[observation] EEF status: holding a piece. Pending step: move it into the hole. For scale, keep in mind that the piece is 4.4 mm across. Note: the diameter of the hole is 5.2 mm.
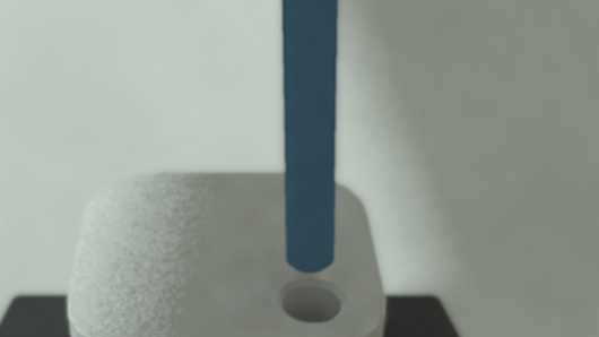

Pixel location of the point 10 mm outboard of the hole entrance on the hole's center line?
[318, 206]

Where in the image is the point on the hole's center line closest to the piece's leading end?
[313, 283]

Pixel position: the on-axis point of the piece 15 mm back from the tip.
[309, 107]

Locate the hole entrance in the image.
[312, 300]

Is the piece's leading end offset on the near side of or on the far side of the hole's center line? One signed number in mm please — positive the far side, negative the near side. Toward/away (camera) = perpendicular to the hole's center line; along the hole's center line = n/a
2.8

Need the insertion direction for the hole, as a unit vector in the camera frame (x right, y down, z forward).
[0.00, 0.78, 0.62]

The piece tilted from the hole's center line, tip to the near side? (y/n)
Yes

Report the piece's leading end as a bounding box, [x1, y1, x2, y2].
[292, 253, 328, 273]

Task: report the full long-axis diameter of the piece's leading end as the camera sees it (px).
36

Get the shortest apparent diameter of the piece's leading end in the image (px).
19

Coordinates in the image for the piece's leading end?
[310, 263]

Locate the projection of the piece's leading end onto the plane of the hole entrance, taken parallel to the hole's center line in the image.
[308, 280]

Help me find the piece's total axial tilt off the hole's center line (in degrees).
6
